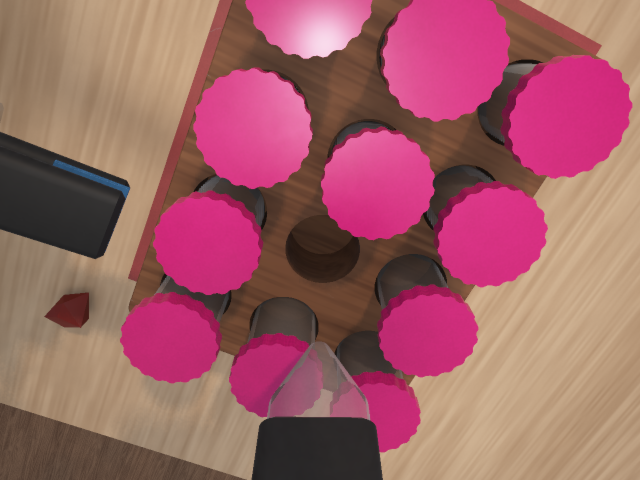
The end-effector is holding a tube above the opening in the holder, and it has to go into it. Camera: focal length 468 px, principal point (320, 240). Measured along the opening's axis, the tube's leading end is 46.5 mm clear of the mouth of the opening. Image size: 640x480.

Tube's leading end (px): (319, 349)
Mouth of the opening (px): (322, 249)
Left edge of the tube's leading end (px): (308, 349)
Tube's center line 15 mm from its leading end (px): (318, 387)
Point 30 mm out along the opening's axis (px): (322, 287)
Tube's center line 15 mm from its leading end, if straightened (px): (318, 382)
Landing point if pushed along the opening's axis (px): (320, 278)
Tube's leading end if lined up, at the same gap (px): (321, 314)
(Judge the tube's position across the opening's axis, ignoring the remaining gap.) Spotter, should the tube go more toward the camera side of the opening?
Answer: Yes
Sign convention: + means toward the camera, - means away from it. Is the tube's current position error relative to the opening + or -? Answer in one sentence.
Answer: The error is -.
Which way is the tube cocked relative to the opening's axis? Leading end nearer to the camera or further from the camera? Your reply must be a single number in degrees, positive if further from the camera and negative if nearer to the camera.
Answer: -6
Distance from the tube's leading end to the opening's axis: 12.5 mm
